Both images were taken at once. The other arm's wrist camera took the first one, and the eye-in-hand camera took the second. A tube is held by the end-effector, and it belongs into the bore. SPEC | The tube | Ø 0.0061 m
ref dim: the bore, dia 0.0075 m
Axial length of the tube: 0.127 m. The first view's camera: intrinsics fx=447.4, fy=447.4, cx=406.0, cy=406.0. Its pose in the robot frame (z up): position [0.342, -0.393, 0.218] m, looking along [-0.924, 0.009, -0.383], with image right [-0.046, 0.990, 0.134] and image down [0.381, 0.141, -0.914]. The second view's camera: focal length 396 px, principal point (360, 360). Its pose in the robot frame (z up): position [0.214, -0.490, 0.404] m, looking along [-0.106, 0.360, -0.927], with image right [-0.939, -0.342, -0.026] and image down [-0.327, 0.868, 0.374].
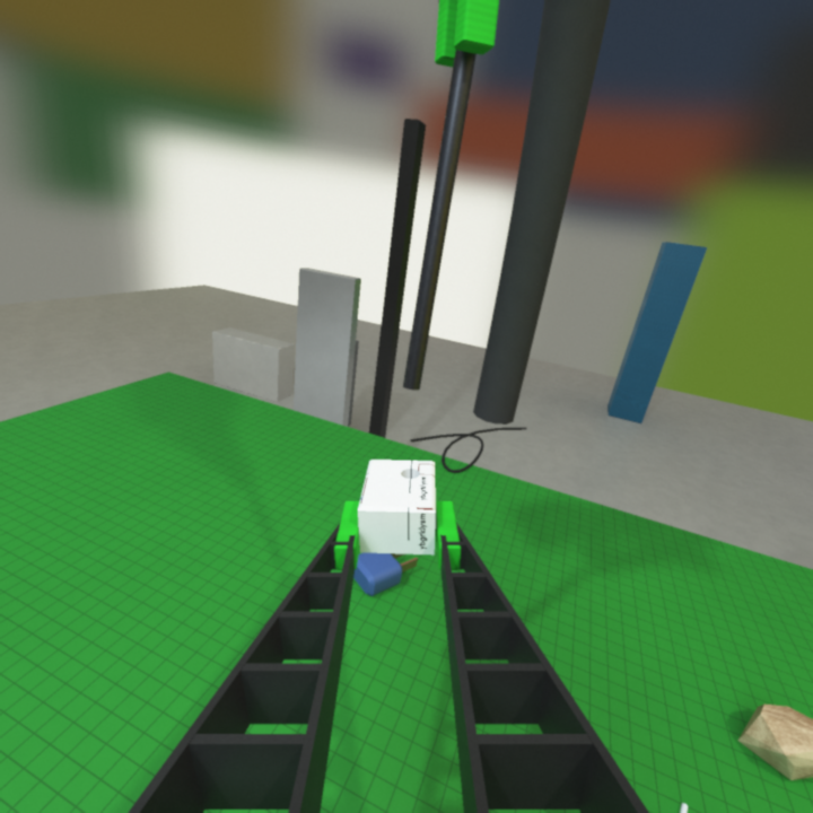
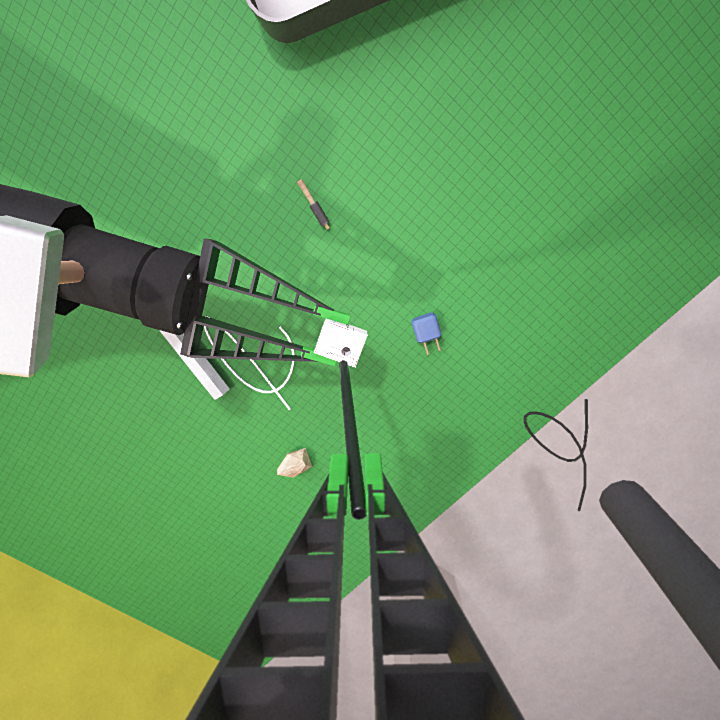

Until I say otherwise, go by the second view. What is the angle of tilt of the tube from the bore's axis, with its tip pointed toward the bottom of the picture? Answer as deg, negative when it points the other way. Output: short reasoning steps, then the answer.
Tip at (343, 364)
50 mm back along its center line: (347, 404)
If it were straight, that would be at (340, 388)
The difference has a component of 16.7 px toward the bottom of the picture
At about 1.76 px/mm, that's 16.7 / 1.76 = 9.5 mm
Its tail end leans asin(9.5 / 50) = 11° that way, so its tip points toward the top of the picture
So: -11
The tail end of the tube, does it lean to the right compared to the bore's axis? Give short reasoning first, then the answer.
Tip at (343, 364)
50 mm back along its center line: (347, 404)
If it were straight, that would be at (340, 388)
The difference has a component of 7.5 px to the right
At about 1.86 px/mm, that's 7.5 / 1.86 = 4.0 mm
Its tail end leans asin(4.0 / 50) = 5° that way, so its tip points to the left
So: Yes
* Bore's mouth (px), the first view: (410, 473)
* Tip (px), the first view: (411, 387)
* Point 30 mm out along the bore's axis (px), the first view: (410, 400)
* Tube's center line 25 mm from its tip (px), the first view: (423, 315)
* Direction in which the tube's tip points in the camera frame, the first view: [-0.15, 0.95, 0.27]
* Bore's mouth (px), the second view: (346, 351)
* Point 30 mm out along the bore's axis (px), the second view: (344, 361)
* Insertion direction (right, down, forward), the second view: [0.00, -0.25, 0.97]
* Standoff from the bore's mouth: 35.1 mm
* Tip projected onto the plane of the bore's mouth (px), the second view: (345, 351)
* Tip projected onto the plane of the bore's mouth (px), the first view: (411, 474)
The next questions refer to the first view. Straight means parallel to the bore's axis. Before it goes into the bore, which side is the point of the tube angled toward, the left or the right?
It's angled toward the left.
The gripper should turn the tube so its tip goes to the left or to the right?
So the tip goes to the right.
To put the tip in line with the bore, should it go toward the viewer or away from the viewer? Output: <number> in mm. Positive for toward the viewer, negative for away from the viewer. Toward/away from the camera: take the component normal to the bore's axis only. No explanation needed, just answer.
-0.5
